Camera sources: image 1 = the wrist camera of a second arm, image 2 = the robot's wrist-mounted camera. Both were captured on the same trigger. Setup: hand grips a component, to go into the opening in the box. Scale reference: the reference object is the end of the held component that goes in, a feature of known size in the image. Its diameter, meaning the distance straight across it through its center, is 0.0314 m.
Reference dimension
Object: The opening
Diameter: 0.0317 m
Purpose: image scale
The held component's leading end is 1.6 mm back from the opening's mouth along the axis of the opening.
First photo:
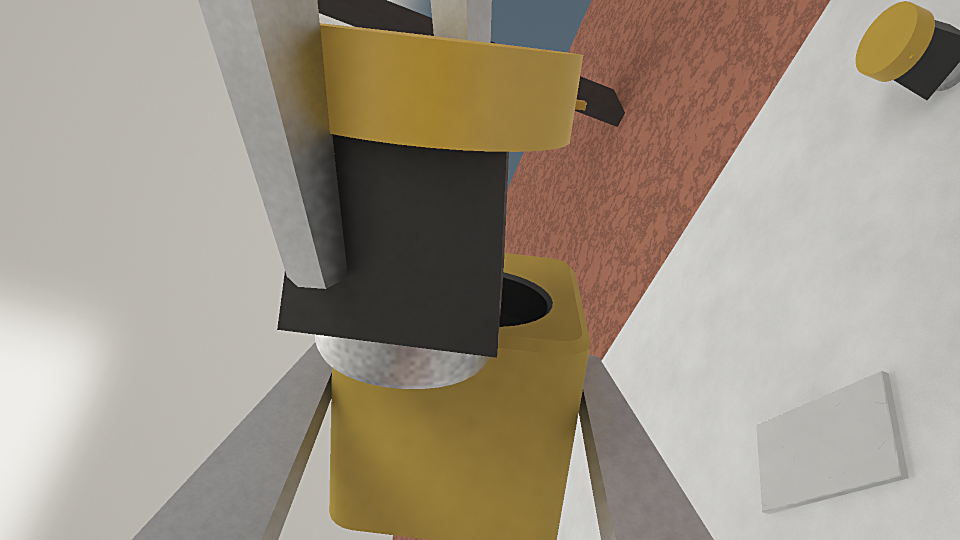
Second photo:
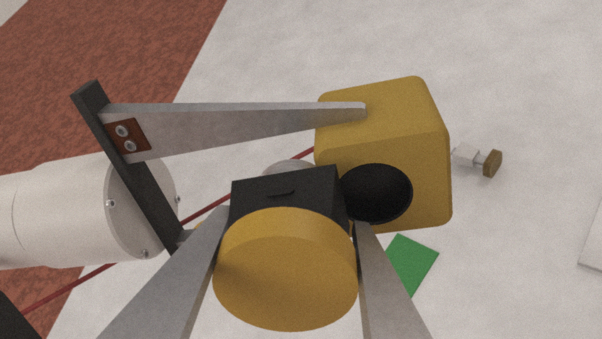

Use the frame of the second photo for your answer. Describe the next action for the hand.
Move the component 33 mm right and 5 mm to the far side. Then slide it straight in.
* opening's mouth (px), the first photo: (478, 294)
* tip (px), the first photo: (405, 346)
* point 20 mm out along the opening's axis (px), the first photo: (486, 208)
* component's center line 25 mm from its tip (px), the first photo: (416, 210)
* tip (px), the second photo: (294, 188)
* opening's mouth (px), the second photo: (373, 195)
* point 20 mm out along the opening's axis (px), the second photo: (377, 227)
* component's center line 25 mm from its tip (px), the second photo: (290, 229)
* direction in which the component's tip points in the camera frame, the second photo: [0.04, -0.58, 0.82]
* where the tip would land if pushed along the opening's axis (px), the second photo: (294, 185)
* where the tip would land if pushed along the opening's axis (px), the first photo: (404, 354)
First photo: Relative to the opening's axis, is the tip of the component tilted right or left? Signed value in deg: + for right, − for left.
-1
